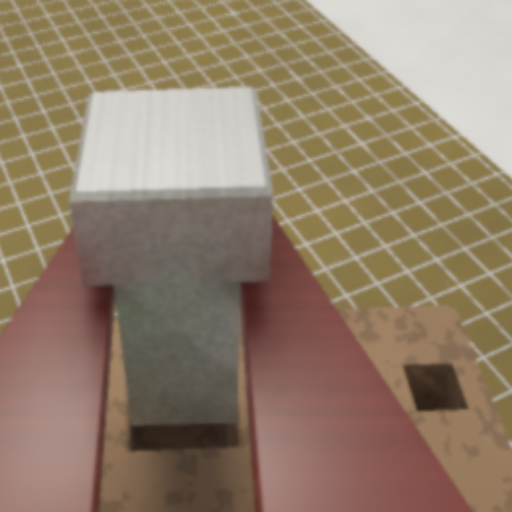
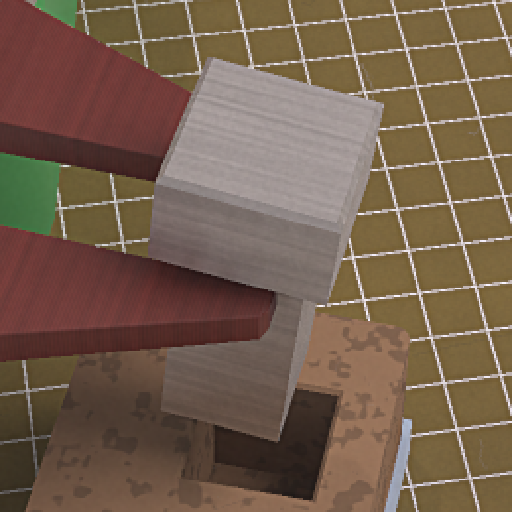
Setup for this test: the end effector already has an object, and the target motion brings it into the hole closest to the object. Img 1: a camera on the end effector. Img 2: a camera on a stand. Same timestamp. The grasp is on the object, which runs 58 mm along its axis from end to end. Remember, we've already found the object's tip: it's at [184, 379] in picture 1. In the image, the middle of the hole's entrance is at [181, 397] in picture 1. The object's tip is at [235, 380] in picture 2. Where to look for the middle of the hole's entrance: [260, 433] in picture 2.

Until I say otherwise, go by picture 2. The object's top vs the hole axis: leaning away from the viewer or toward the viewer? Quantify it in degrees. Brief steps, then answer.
If it were straight, the object would be seen about 37° from end-on
It's seen about 38° from end-on
Its top leans 38 - 37 = 1° away from the viewer, so its tip points toward the viewer
Answer: 1° away
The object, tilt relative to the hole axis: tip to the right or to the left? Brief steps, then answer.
Tip at [235, 380]
50 mm back along its center line: [267, 175]
If it were straight, that would be at [233, 177]
The difference has a component of 34.2 px to the right
At about 6.76 px/mm, that's 34.2 / 6.76 = 5.1 mm
Its top leans asin(5.1 / 50) = 6° that way, so its tip points to the left
Answer: Left
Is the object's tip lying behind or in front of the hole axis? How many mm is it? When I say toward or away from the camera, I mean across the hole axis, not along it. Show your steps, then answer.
Picture 2: tip at [235, 380], hole at [260, 433]
Picture 1: tip at [184, 379], hole at [181, 397]
Let g be the gap along the axis, d the offset away from picture 2's camera, and s the offset to the right in picture 2
s ≈ -4.3 mm
In picture 2 it looks 8.7 mm out along the axis: 0.58 g + 0.81 d + 0.01 s = 8.7
In picture 1 it looks 0.5 mm across the axis (right is positive): -0.96 d - 0.28 s = 0.5
Solving: g = 14.0 mm, d = 0.7 mm
Answer: 0.7 mm behind
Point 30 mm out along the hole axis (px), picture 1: [182, 311]
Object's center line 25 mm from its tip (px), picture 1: [179, 290]
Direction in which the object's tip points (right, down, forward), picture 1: [0.04, 0.80, 0.59]
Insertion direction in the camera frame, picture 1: [0.00, 0.75, 0.67]
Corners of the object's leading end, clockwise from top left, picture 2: [194, 321], [307, 352], [277, 442], [160, 410]
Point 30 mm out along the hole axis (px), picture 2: [261, 323]
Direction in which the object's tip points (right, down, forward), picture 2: [-0.14, 0.64, 0.75]
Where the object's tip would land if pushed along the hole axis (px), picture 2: [235, 429]
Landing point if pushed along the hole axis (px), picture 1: [183, 415]
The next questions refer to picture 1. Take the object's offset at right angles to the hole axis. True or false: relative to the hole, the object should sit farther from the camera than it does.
True
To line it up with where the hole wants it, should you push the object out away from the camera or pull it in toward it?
Push out
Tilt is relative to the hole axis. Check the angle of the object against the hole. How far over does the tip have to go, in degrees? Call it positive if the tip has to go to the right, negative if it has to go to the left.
-2°
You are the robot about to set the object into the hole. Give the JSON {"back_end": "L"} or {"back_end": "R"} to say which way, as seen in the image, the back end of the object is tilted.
{"back_end": "L"}
